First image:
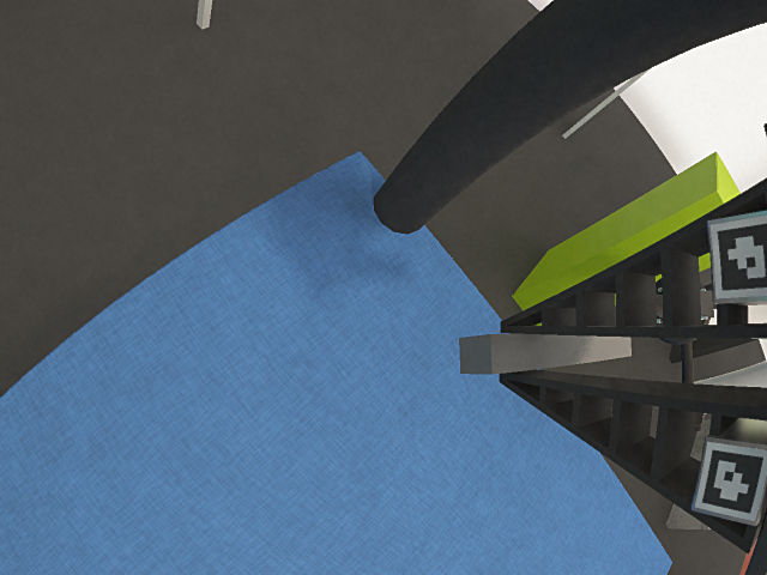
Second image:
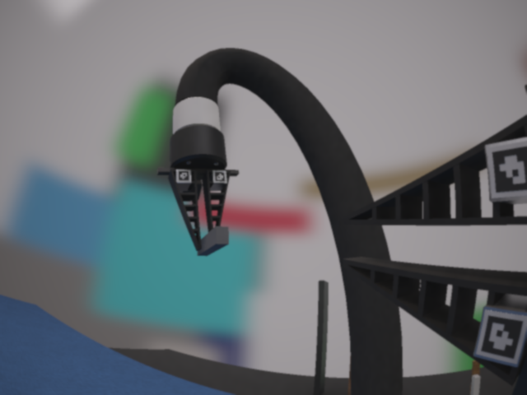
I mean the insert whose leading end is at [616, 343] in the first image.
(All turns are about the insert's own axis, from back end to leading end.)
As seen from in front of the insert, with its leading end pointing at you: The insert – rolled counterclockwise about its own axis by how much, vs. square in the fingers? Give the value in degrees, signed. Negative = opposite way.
-6
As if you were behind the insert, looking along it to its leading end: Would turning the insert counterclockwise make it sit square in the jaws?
No
